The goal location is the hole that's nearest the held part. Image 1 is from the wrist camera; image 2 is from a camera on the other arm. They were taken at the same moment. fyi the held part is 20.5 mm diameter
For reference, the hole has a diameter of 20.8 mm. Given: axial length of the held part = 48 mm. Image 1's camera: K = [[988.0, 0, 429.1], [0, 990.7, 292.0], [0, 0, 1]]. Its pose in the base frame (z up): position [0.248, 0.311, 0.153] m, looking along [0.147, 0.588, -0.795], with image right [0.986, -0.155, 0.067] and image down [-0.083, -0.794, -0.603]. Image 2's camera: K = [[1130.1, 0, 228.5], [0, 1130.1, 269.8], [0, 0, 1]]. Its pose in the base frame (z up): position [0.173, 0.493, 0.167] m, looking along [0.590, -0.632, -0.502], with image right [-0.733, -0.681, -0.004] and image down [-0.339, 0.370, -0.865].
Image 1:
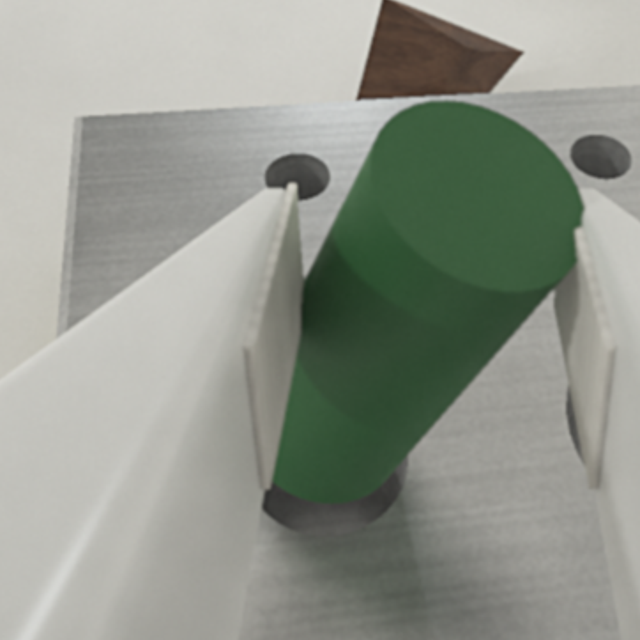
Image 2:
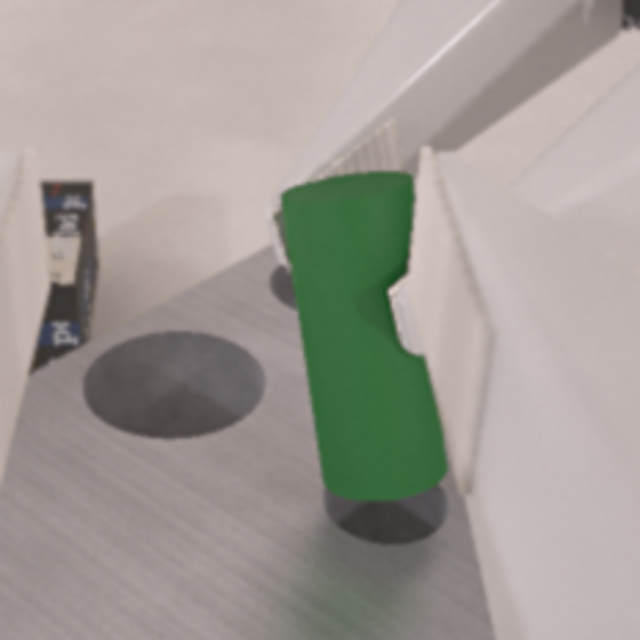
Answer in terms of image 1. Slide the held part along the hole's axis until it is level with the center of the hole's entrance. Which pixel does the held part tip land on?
(325, 451)
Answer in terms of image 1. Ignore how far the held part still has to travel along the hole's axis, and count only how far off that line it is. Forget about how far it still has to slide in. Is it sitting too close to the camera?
No
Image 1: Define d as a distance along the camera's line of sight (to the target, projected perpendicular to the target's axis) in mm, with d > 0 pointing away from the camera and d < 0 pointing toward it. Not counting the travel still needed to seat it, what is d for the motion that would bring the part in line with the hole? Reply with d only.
-1.2
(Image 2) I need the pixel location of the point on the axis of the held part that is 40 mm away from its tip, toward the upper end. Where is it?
(352, 234)
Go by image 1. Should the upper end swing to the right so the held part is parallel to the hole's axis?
No
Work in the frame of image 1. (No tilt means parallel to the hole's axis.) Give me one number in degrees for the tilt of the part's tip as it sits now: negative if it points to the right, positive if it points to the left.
+17°
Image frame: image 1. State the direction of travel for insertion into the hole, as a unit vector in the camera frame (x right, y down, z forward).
[-0.07, 0.60, 0.80]
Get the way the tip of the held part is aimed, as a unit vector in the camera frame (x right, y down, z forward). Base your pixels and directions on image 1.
[-0.37, 0.52, 0.77]
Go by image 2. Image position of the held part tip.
(384, 471)
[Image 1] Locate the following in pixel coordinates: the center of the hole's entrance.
(327, 459)
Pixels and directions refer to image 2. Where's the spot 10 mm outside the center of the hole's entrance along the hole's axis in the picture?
(389, 453)
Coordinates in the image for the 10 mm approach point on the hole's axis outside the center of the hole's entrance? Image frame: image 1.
(325, 420)
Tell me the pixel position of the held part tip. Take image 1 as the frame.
(324, 424)
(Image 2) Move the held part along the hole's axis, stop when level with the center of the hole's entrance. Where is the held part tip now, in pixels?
(381, 504)
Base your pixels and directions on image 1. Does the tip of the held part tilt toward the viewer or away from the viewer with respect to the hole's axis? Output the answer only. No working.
Away
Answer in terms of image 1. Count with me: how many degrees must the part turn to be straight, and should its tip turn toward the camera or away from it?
4 degrees, toward the camera.
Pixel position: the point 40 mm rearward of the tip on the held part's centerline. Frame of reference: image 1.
(448, 241)
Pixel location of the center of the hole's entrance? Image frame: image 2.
(385, 500)
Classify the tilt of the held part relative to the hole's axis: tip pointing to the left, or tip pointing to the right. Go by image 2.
Right
